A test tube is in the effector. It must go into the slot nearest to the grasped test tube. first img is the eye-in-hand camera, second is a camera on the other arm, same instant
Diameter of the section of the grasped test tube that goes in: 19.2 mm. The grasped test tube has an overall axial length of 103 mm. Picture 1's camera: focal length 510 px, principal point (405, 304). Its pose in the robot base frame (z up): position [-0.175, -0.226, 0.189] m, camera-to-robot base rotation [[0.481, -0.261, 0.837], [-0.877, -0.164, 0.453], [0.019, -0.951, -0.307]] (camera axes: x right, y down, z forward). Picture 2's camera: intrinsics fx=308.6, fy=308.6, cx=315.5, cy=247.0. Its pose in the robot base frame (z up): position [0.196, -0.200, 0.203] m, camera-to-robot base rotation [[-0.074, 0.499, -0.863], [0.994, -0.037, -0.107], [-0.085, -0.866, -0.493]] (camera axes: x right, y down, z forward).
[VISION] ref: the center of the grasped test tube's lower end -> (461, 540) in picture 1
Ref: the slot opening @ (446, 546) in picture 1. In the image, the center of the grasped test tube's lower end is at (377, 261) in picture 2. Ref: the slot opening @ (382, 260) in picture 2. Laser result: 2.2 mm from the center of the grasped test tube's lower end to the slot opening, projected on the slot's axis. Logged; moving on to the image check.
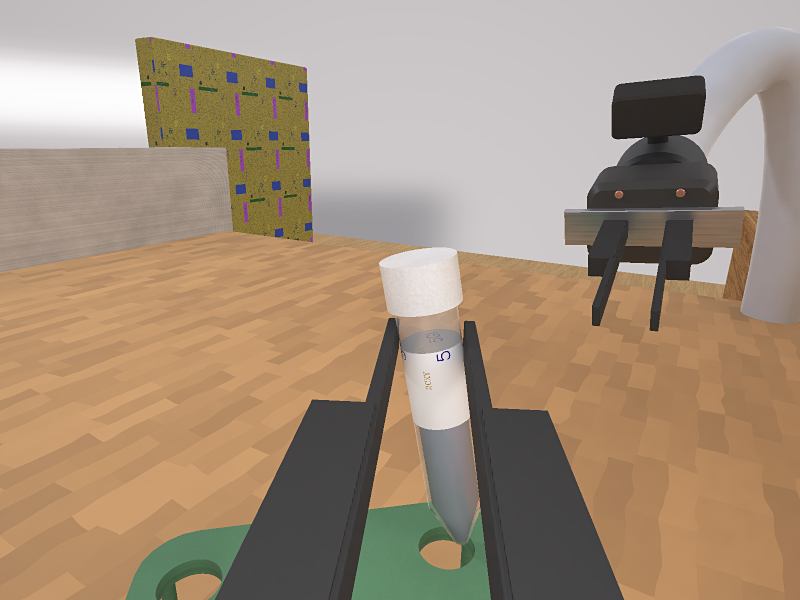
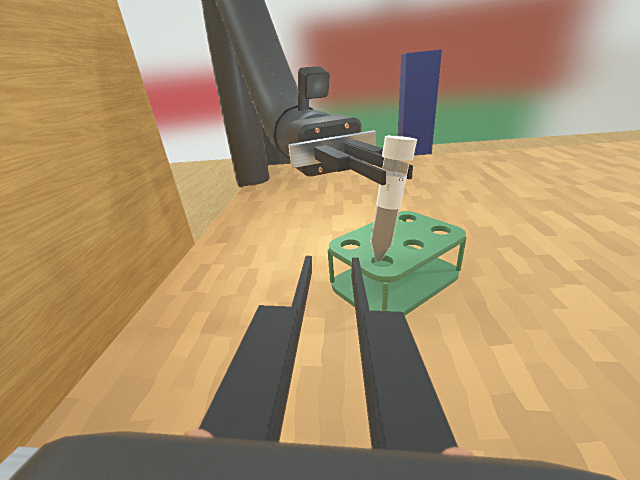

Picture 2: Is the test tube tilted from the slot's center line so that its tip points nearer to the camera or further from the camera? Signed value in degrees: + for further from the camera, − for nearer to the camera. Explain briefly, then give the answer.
Tip at (377, 261)
50 mm back along its center line: (388, 206)
If it were straight, that would be at (378, 208)
The difference has a component of 2.4 px further from the camera
At about 0.49 px/mm, that's 2.4 / 0.49 = 4.9 mm
Its top leans asin(4.9 / 50) = 6° that way, so its tip points nearer to the camera
=> -6

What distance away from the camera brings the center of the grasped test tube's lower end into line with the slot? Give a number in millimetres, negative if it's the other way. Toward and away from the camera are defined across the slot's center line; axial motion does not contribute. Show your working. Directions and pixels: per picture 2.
Picture 2: tip at (377, 261), slot at (382, 260)
Picture 1: tip at (461, 540), slot at (446, 546)
Let g be the gap along the axis, d the offset away from picture 2's camera, and s the offset to the right in picture 2
s ≈ -3.8 mm
In picture 2 it looks -0.2 mm out along the axis: 0.84 g + 0.54 d = -0.2
In picture 1 it looks 2.7 mm out along the axis: 0.73 g - 0.6 d + 0.33 s = 2.7
Solving: g = 2.2 mm, d = -3.9 mm
=> 3.9

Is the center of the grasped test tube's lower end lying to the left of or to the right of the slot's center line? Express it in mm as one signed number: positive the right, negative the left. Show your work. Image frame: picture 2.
Tip at (377, 261), slot at (382, 260)
Gap along the axis ≈ 2.2 mm
Pushed straight in, it lands at (377, 263)
Its miss has a component of 4.4 px to the left
Scale that way ≈ 1.15 px/mm
Offset = 4.4 / 1.15 = 3.8 mm
=> -3.8
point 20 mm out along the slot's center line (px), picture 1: (449, 499)
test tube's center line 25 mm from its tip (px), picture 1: (452, 480)
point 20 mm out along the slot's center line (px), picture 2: (382, 241)
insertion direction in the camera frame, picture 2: [0.09, 0.87, 0.49]
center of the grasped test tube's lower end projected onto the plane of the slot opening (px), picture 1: (461, 545)
